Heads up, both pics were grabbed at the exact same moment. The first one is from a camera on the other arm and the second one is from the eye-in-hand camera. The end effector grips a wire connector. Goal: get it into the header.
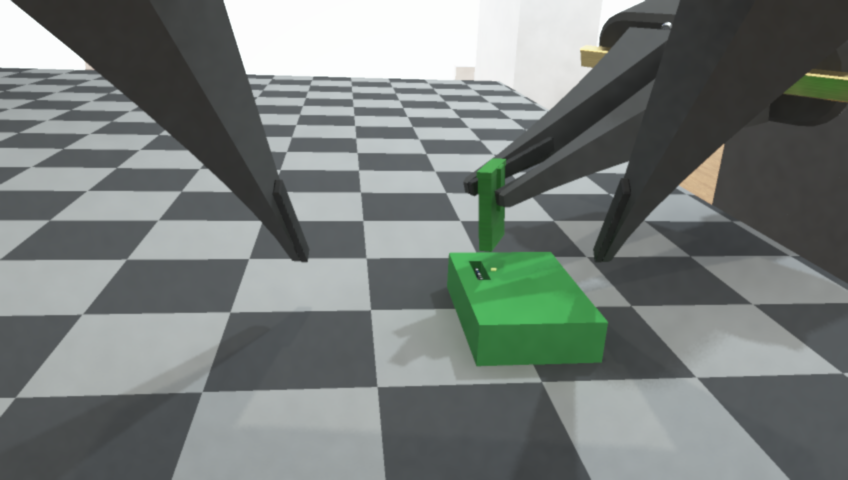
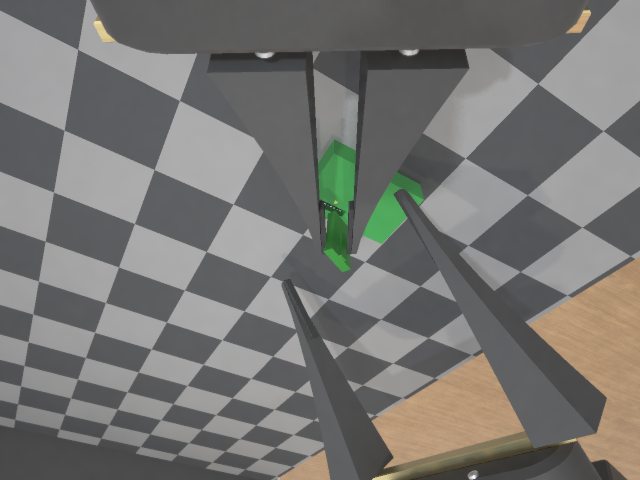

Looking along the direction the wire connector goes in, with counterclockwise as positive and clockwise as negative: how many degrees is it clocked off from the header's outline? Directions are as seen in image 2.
-28°

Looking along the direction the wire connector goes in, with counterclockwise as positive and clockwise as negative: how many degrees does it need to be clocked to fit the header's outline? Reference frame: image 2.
28°

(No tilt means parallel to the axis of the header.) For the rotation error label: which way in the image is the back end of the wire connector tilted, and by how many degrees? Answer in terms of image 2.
Left, 3°

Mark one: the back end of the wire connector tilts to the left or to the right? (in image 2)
left

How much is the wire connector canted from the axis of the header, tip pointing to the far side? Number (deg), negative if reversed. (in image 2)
-4

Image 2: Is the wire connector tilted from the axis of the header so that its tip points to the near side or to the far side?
Near side

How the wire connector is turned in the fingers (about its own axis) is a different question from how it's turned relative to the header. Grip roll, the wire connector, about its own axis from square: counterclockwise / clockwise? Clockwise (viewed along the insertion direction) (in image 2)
Counterclockwise
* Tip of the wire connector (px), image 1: (492, 242)
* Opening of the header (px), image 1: (479, 270)
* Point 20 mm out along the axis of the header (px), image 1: (483, 217)
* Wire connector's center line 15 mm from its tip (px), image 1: (492, 201)
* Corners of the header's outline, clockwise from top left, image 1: (468, 261), (481, 260), (491, 279), (477, 280)
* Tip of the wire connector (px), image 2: (339, 221)
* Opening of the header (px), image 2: (330, 208)
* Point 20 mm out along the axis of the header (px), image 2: (330, 232)
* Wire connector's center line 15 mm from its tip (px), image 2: (338, 241)
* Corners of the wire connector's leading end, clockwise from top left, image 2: (327, 213), (335, 210), (350, 229), (343, 232)
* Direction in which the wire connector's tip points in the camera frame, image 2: [0.07, -0.74, 0.67]
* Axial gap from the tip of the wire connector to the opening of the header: 12.0 mm
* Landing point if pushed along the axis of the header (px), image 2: (339, 207)
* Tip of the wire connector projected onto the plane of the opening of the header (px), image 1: (489, 274)

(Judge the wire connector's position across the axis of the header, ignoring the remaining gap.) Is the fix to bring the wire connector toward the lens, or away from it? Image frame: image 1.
Away from the lens, 3.1 mm.

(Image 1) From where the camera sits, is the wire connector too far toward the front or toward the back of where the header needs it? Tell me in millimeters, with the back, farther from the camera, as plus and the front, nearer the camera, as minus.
-3.1 mm

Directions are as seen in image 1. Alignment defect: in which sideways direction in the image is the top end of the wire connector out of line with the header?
Left
